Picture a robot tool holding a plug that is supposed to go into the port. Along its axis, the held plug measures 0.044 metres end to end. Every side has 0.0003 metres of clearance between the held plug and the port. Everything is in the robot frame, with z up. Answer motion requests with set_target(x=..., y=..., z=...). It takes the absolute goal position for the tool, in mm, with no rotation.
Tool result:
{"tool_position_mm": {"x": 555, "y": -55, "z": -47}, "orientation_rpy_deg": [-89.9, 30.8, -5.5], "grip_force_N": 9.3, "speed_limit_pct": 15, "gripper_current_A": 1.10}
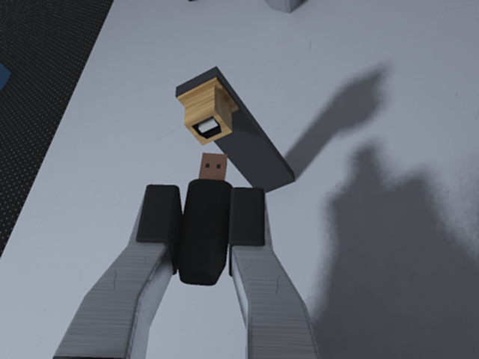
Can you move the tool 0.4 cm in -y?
set_target(x=555, y=-59, z=-47)
